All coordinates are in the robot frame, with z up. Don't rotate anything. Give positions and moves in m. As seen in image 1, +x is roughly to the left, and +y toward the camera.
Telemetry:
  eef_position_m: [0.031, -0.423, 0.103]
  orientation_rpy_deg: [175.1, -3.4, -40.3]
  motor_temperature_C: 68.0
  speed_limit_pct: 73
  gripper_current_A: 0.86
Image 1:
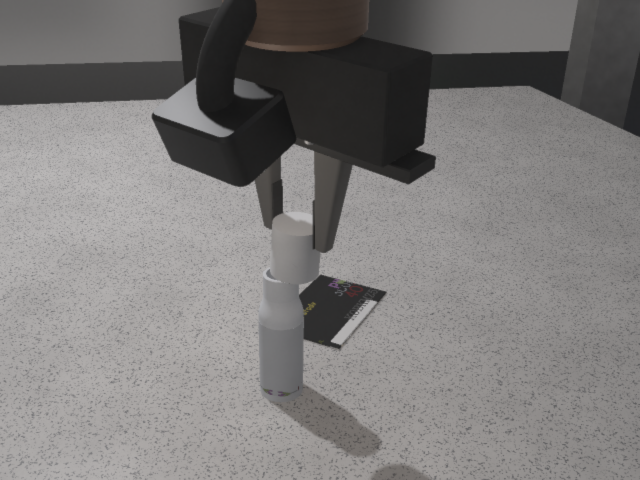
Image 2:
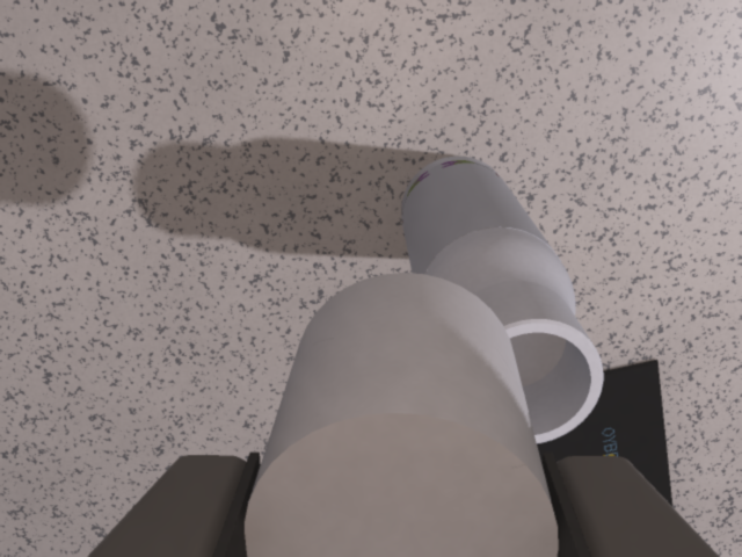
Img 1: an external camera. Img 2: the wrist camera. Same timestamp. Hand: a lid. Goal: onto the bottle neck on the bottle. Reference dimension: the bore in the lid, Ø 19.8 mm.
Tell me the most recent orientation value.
[175.1, -3.4, -40.3]

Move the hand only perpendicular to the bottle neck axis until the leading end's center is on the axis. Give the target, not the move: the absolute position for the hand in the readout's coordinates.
[0.038, -0.441, 0.103]
